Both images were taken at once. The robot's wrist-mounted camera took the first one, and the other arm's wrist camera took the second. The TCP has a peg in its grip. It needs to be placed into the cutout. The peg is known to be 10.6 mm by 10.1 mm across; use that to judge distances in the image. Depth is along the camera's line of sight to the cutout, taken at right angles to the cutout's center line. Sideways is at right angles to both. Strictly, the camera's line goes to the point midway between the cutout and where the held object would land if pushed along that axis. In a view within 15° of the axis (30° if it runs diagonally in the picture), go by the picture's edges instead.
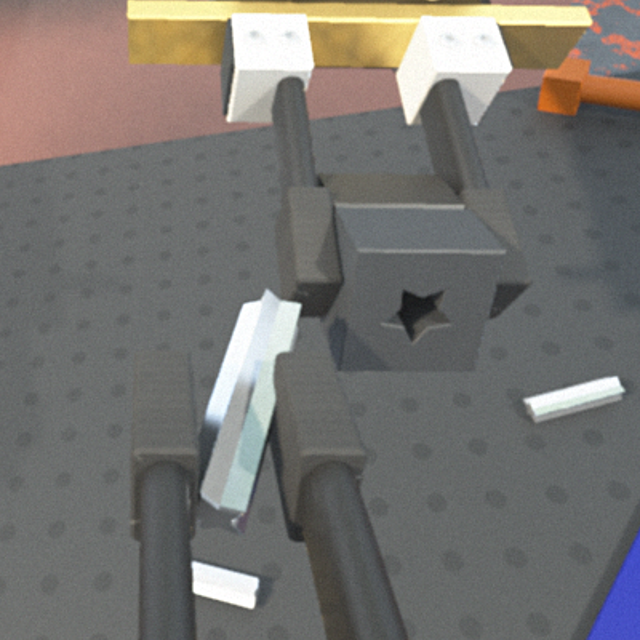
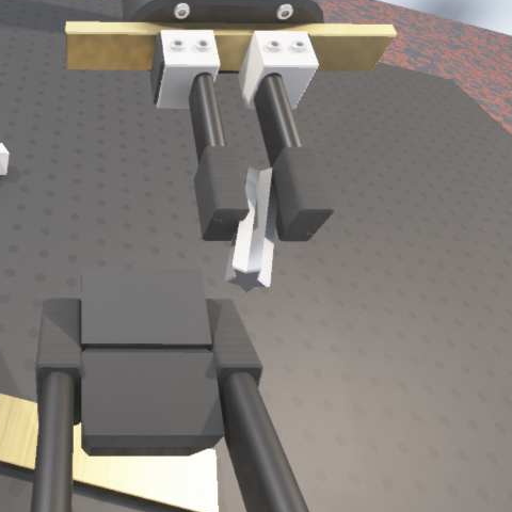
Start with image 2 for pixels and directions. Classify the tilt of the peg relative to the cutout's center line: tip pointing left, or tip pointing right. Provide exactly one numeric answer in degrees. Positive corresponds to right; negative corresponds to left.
-16
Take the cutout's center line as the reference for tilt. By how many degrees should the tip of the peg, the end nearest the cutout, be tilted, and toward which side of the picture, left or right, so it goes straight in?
16° to the right
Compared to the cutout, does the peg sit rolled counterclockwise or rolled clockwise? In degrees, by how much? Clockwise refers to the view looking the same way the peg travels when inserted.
17° clockwise
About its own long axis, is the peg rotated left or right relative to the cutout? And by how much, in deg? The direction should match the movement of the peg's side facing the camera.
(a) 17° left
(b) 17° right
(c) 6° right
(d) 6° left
a
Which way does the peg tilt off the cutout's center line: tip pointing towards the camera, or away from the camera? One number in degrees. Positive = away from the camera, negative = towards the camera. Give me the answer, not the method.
-19
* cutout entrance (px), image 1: (418, 314)
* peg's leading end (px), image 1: (274, 309)
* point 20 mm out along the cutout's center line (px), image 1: (460, 387)
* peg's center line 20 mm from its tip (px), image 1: (247, 399)
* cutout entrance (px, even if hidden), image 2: (135, 290)
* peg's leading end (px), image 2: (246, 280)
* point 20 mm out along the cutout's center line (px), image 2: (131, 219)
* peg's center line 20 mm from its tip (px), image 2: (254, 224)
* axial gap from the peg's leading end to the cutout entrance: 1.8 mm
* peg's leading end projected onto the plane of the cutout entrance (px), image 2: (247, 287)
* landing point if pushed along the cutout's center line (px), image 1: (273, 304)
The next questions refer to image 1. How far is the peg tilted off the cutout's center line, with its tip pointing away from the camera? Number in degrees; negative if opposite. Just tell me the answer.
-4
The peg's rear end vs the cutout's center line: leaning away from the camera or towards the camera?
away
